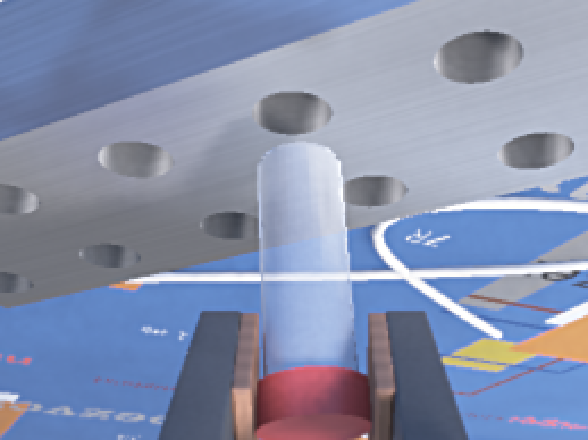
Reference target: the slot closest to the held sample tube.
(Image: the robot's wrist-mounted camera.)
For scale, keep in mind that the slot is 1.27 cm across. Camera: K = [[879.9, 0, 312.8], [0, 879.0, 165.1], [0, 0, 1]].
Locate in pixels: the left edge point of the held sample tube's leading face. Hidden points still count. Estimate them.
(261, 164)

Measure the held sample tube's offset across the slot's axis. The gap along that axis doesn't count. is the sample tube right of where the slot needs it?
yes

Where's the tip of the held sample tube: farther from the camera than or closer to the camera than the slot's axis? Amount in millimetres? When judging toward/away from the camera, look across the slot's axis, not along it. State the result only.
Closer, 6.9 mm

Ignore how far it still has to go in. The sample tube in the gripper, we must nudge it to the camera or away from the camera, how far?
Away from the camera, 6.9 mm.

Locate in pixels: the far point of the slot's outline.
(292, 134)

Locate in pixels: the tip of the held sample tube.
(298, 162)

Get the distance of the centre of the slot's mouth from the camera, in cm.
13.9 cm

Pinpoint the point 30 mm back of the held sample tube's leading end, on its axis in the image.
(310, 364)

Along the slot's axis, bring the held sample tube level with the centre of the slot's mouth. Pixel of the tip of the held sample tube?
(298, 89)

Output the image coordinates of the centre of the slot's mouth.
(292, 113)

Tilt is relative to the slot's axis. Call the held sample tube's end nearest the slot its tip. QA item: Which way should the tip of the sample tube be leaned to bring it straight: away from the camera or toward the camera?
The tip should be leaned 3° toward the camera.

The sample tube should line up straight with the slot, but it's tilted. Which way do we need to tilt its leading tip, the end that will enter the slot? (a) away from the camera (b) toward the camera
b

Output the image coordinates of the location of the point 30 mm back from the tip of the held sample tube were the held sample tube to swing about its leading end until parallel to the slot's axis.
(299, 368)

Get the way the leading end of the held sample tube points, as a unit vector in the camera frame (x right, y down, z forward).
[-0.06, -0.85, 0.53]

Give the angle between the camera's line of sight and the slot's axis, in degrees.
58°

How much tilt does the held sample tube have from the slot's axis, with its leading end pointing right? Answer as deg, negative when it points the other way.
-3

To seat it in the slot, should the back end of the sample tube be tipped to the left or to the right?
left

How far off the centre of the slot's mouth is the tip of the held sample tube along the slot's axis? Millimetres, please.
12.7 mm

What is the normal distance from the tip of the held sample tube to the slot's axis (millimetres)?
7.0 mm

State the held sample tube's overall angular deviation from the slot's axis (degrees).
4°
